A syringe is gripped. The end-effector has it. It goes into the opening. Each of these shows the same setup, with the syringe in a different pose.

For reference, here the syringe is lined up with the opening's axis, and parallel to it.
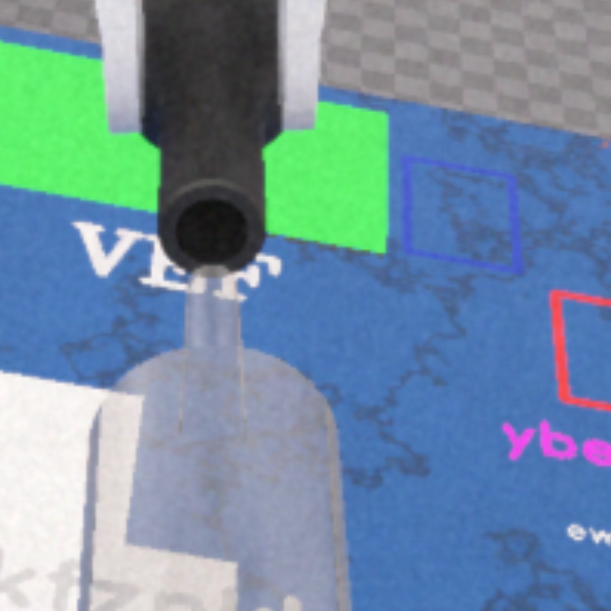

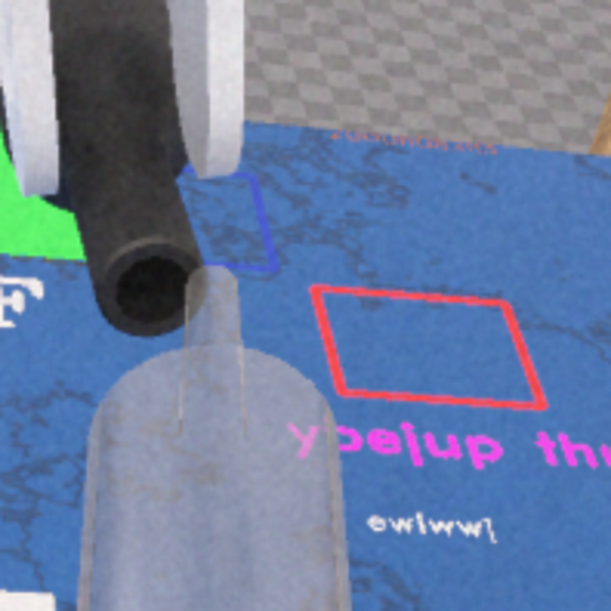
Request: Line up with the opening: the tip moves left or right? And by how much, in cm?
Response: 0.49 cm left
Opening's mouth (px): (152, 290)
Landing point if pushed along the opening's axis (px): (211, 283)
